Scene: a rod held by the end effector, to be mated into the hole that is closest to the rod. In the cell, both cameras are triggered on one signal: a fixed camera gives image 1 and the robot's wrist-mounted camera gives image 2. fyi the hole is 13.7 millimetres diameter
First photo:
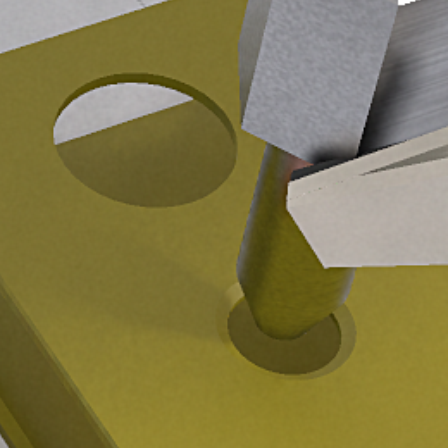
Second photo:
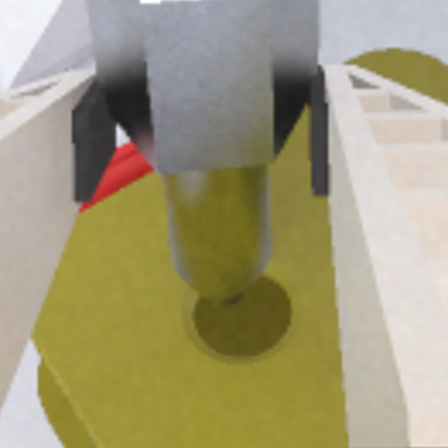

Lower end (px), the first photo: [281, 319]
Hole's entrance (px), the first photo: [285, 325]
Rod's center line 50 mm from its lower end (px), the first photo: [364, 16]
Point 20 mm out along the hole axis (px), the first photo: [315, 214]
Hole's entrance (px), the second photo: [242, 307]
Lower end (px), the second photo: [223, 285]
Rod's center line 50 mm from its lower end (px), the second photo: [205, 21]
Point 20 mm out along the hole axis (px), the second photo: [236, 215]
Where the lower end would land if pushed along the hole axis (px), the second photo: [225, 301]
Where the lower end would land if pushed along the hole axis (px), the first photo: [276, 339]
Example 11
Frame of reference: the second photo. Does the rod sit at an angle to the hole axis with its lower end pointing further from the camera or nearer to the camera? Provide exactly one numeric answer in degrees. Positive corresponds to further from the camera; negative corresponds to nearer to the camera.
0
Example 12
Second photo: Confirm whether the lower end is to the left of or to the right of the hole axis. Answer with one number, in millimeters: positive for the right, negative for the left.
-2.4
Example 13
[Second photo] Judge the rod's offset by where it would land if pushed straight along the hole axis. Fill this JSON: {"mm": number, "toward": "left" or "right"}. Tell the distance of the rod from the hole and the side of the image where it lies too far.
{"mm": 2.4, "toward": "left"}
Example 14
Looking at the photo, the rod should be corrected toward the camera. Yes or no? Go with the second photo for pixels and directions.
Yes
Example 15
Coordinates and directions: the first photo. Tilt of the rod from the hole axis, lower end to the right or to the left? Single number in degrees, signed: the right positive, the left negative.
0
